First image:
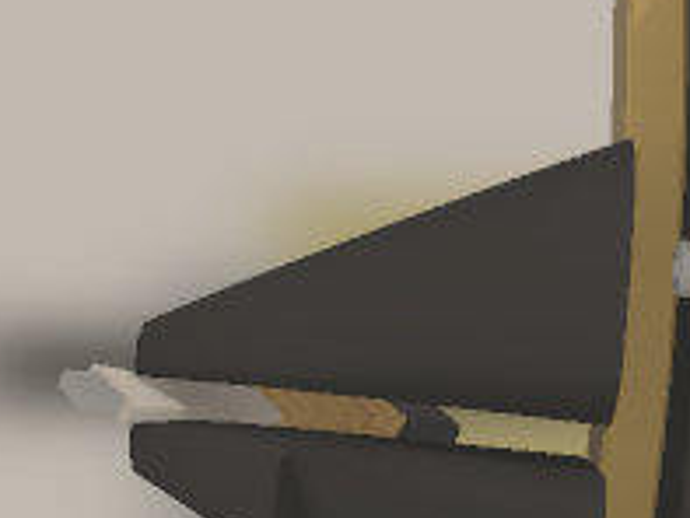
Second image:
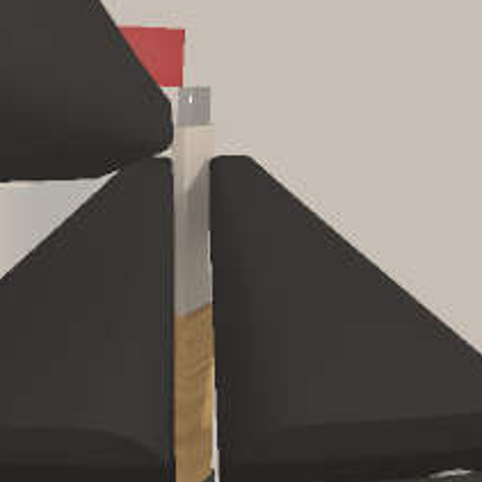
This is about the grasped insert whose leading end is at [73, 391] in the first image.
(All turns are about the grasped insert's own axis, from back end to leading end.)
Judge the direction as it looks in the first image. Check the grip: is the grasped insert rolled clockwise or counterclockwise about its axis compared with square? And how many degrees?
29 deg clockwise
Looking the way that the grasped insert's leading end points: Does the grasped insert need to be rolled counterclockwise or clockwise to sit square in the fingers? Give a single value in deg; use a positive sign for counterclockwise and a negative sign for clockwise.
-29
